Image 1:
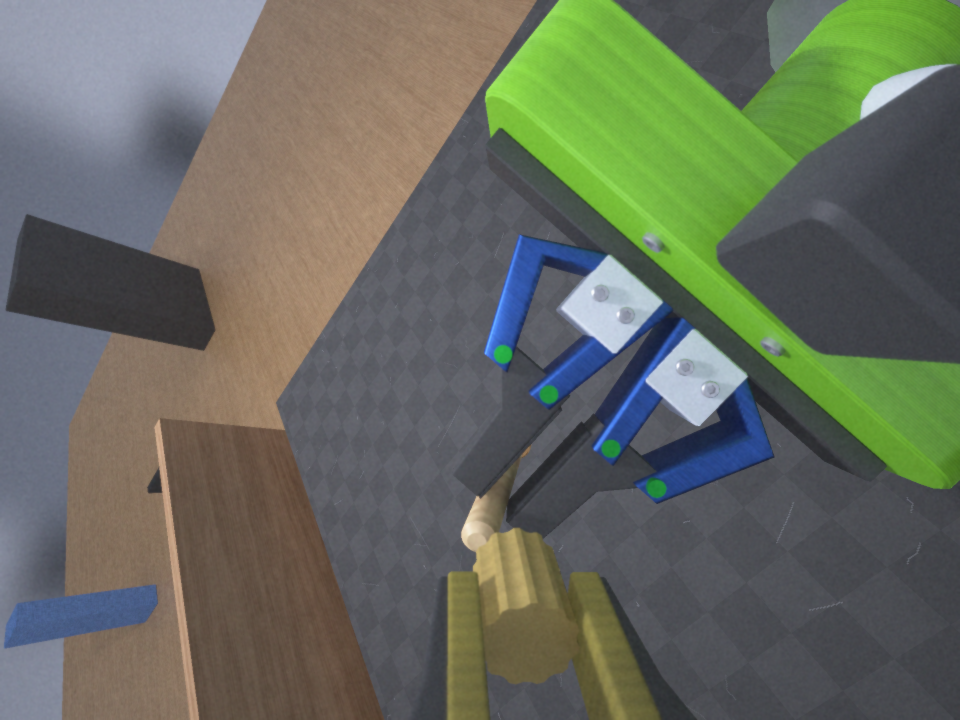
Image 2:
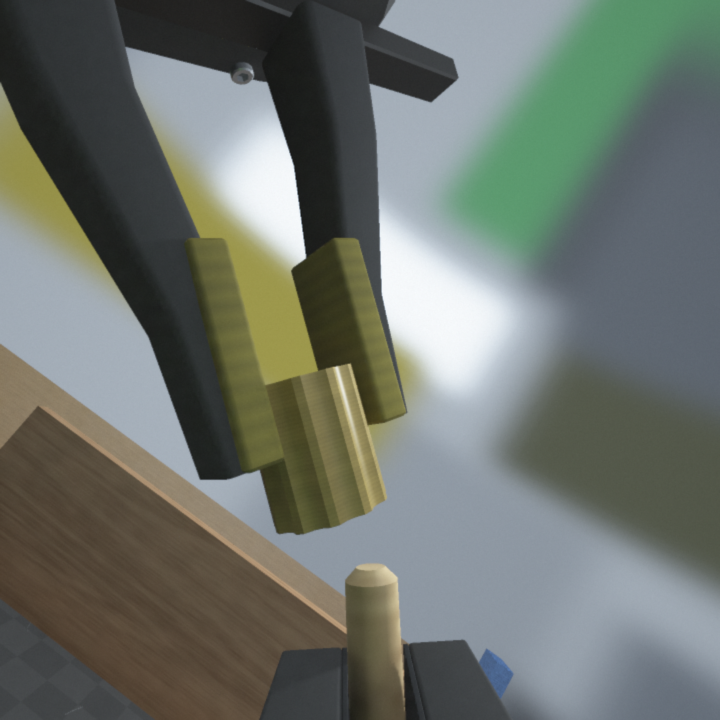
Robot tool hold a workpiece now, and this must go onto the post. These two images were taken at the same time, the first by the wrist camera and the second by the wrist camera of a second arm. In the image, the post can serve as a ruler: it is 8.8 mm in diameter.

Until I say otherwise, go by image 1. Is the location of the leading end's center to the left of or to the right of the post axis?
Right
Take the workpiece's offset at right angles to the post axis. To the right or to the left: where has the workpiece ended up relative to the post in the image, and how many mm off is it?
To the right, 9.5 mm
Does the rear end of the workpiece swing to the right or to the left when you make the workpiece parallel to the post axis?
Left
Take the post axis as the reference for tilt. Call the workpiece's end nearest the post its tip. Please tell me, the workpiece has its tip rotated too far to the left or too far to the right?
Too far to the left.
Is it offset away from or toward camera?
Toward
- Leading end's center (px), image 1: (514, 563)
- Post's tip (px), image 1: (476, 541)
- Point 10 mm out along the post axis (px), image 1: (467, 568)
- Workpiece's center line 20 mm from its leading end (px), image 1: (529, 642)
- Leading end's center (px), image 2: (331, 509)
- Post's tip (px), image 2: (370, 566)
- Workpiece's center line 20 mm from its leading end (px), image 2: (297, 382)
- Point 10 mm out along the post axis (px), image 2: (367, 504)
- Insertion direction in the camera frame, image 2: [0.04, 0.98, -0.21]
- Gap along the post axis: 10.5 mm
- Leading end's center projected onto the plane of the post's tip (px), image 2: (333, 584)
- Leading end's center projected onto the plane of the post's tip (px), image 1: (520, 535)
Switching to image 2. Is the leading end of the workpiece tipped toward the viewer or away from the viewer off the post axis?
Away
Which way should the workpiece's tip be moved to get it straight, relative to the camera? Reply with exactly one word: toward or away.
toward
